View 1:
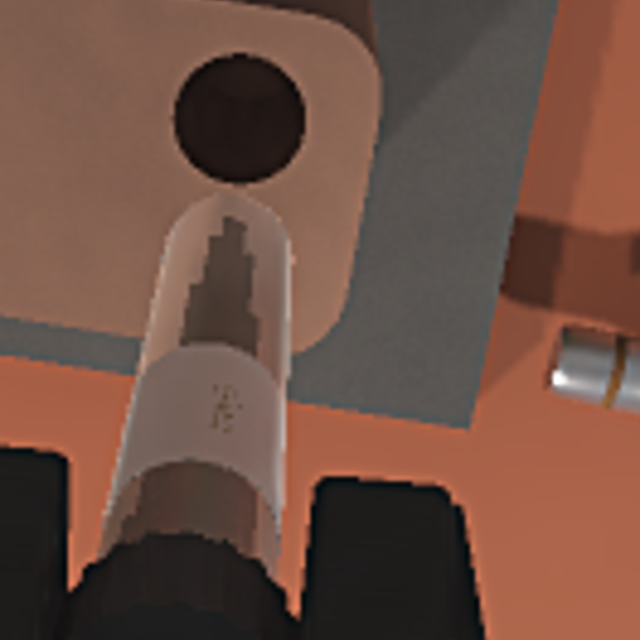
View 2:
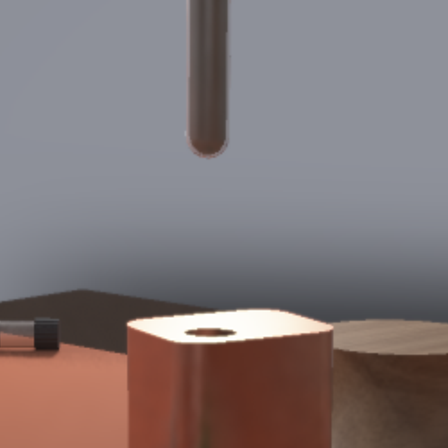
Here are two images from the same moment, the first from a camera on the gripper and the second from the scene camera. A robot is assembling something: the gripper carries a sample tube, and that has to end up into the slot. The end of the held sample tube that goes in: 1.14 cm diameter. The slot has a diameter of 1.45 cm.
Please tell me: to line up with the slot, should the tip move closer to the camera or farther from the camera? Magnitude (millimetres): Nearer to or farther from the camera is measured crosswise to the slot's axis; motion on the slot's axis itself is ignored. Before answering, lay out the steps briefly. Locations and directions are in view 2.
View 2: tip at (207,157), slot at (210,332)
View 1: tip at (230,241), slot at (239,119)
Let g be the gap along the axis, d the offset away from view 2's camera, and s the offset to the right in view 2
s ≈ -1.1 mm
In view 2 it looks 46.4 mm out along the axis: 0.98 g + 0.18 d = 46.4
In view 1 it looks 11.1 mm out along the axis: 0.21 g + 0.83 d - 0.51 s = 11.1
Solving: g = 47.2 mm, d = 0.8 mm
So: 0.8 mm closer
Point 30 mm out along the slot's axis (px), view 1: (231,185)
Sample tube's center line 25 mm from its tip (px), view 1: (220,319)
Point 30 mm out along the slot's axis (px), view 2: (211,222)
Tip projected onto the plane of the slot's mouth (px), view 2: (206,332)
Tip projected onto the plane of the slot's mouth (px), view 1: (244,129)
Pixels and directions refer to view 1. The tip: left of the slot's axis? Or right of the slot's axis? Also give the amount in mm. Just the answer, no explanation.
0.5 mm right
